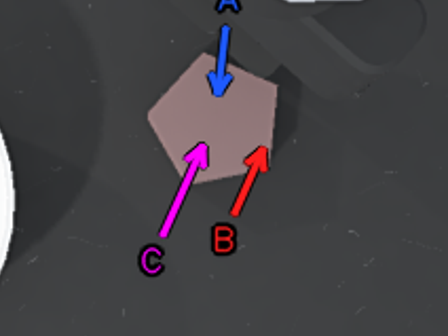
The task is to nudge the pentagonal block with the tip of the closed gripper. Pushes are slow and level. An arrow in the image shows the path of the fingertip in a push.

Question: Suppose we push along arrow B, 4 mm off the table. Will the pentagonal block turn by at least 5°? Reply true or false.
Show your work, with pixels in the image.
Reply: The push goes from [234, 213] to [262, 150].
In the image, it goes mostly up.
The center of mass is at [215, 122].
The push's line passes right of the center of mass.
Pushing up, right of the center of mass, turns it counterclockwise.
Answer: true
